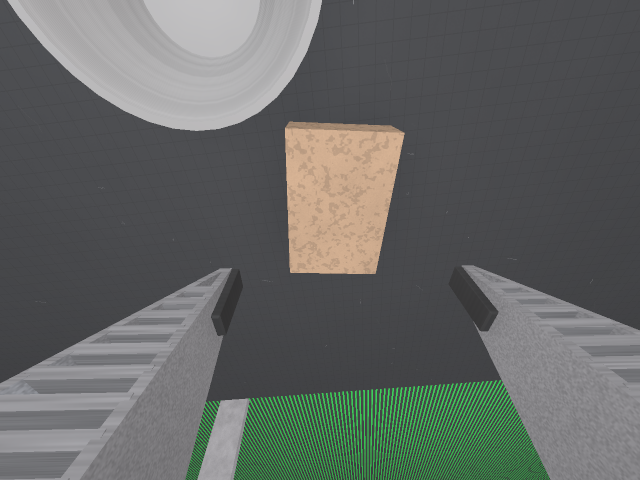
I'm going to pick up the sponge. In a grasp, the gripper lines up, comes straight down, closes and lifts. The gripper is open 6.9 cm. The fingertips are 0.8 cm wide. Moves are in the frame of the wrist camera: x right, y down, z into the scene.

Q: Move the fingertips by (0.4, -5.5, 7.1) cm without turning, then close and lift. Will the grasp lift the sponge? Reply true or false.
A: true

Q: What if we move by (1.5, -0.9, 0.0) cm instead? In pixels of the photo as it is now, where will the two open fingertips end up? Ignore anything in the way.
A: (287, 249) and (495, 247)

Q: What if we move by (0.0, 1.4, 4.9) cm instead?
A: (271, 290) and (401, 288)

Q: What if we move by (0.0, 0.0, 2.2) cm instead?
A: (258, 269) and (423, 267)

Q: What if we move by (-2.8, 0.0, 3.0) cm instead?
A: (201, 267) and (354, 265)

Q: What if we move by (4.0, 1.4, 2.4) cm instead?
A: (354, 301) and (514, 299)

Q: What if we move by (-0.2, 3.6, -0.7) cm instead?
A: (228, 400) and (457, 396)

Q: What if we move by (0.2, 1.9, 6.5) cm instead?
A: (280, 292) and (396, 290)

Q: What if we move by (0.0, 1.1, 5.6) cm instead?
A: (274, 281) and (397, 279)
